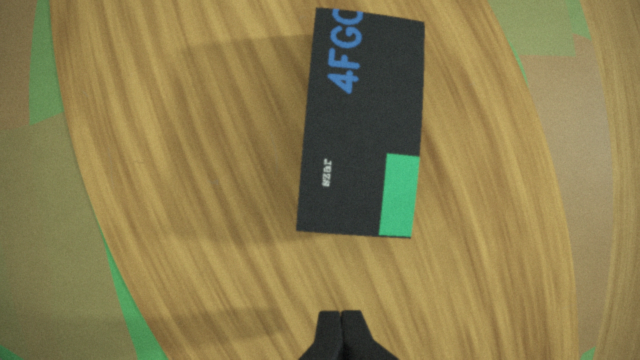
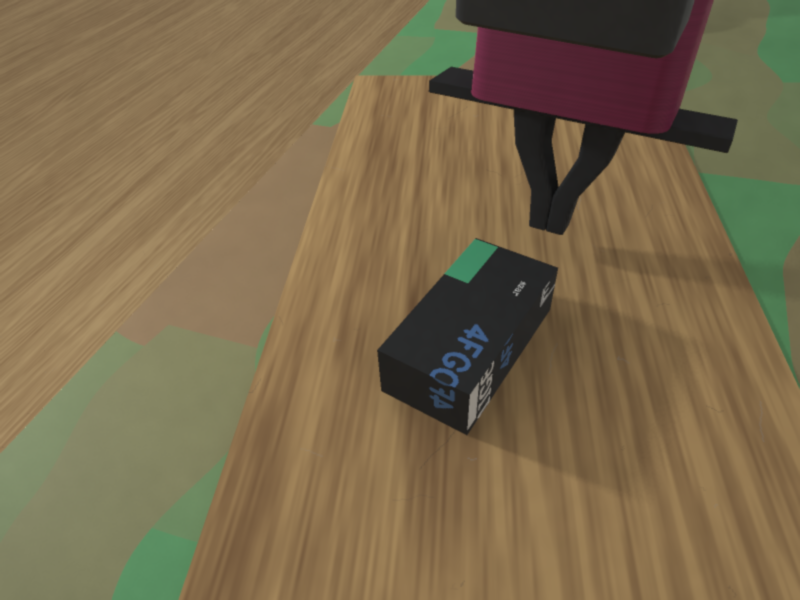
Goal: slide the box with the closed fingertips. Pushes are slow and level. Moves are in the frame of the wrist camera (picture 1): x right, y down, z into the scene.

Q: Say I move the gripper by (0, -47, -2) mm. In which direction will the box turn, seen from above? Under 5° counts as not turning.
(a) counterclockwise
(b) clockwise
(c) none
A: c

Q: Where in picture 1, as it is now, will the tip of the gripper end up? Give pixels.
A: (340, 209)
